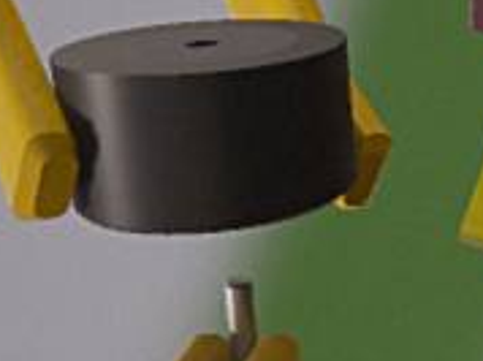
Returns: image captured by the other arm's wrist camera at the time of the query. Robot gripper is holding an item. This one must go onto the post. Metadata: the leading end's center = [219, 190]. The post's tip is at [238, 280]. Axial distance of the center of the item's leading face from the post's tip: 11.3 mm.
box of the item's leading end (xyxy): [73, 152, 357, 237]
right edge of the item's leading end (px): [357, 175]
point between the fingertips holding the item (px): [222, 183]
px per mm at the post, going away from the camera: 2.7
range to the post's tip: 17.4 cm
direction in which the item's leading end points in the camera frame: [0.02, 0.95, 0.31]
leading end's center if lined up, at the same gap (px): [230, 202]
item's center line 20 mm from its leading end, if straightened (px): [206, 48]
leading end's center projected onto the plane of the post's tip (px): [227, 265]
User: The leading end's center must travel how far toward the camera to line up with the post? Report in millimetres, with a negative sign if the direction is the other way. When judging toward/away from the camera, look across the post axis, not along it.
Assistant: 6.1
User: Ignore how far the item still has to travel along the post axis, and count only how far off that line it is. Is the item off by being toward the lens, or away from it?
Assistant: Away from the lens, 6.1 mm.
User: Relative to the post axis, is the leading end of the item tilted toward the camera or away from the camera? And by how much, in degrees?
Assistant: toward, 1°
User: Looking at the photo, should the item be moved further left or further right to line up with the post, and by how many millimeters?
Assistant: Further right, 1.3 mm
